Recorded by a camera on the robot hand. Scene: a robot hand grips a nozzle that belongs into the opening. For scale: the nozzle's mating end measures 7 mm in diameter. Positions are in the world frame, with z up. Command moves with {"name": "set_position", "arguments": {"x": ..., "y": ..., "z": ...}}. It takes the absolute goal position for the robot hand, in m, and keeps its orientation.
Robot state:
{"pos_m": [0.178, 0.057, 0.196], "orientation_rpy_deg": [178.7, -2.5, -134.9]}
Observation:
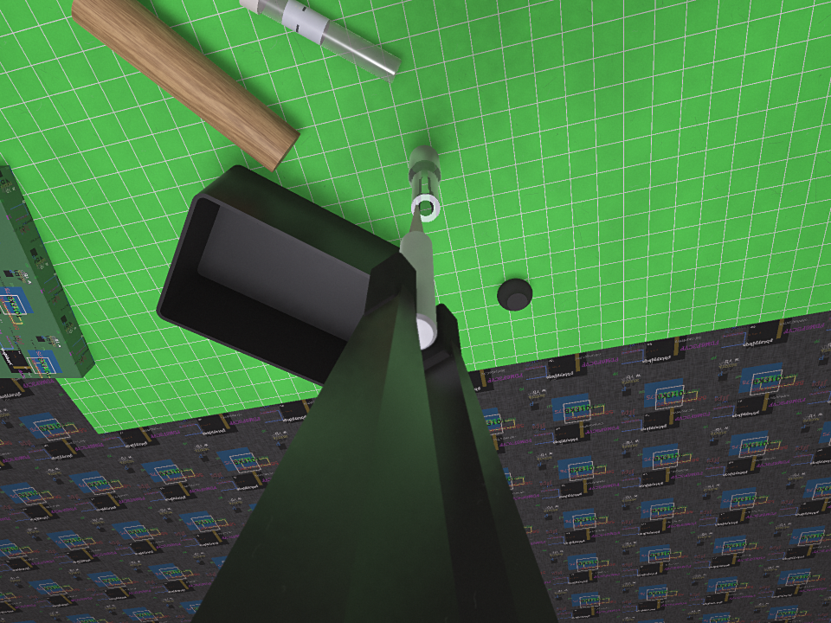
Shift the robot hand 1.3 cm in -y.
{"name": "set_position", "arguments": {"x": 0.178, "y": 0.044, "z": 0.196}}
